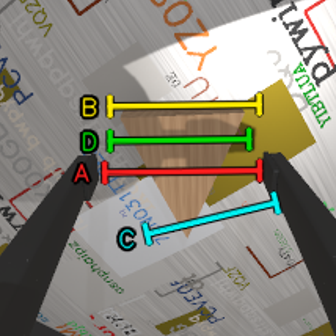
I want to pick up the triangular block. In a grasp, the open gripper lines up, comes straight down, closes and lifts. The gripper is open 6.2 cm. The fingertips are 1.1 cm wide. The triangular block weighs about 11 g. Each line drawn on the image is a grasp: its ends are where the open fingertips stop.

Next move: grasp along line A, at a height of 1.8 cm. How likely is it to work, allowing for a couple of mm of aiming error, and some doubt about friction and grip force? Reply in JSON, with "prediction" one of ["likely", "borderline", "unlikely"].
{"prediction": "unlikely"}
